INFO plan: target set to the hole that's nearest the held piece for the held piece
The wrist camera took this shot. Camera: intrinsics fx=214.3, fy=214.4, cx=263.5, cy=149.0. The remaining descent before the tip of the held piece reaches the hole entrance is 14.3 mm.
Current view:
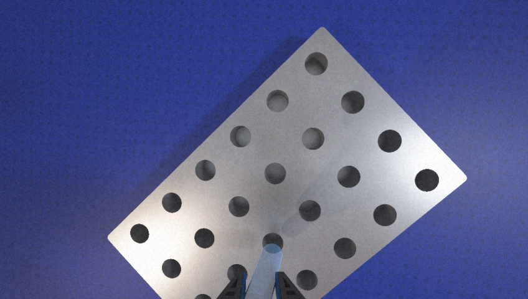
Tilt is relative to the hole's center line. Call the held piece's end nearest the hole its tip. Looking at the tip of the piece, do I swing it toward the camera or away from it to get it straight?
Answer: Away

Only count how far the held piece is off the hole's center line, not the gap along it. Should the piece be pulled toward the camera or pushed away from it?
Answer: pushed

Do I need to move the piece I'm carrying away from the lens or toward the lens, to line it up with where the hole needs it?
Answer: I need to move it away from the lens.

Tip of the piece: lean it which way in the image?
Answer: Left

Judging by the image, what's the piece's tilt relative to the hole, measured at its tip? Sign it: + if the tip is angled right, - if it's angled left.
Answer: 8°
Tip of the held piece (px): (272, 252)
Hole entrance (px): (272, 243)
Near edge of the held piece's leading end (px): (273, 243)
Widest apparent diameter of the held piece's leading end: 19 px
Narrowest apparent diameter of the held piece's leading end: 16 px
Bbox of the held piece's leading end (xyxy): [264, 243, 281, 260]
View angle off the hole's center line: 27 degrees
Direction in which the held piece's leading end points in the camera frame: [0.23, -0.13, 0.96]
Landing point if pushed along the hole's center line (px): (273, 240)
